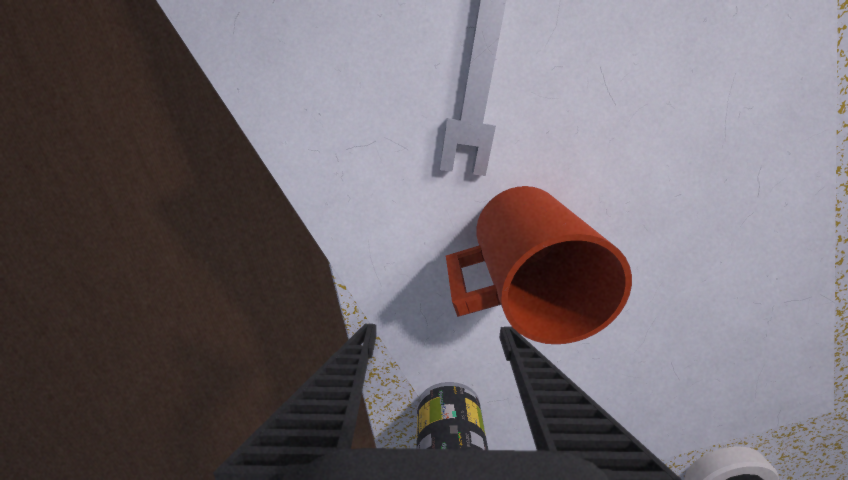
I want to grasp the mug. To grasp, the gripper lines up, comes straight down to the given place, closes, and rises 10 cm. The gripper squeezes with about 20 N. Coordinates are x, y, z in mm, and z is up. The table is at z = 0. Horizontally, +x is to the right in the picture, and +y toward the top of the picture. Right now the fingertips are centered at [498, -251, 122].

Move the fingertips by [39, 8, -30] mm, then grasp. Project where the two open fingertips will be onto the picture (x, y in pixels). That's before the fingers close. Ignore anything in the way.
[451, 284] and [558, 286]

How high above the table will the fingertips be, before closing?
92 mm

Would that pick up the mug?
Yes.

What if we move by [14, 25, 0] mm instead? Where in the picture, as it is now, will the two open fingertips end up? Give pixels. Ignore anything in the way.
[404, 285] and [534, 288]

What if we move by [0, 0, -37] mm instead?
[384, 289] and [486, 291]

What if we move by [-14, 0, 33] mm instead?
[332, 382] and [482, 384]

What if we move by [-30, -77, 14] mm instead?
[325, 460] and [437, 461]

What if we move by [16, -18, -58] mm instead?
[413, 296] and [503, 298]

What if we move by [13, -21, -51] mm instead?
[408, 305] and [501, 307]

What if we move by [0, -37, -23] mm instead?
[384, 355] and [486, 357]

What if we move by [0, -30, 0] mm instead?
[379, 376] and [494, 378]
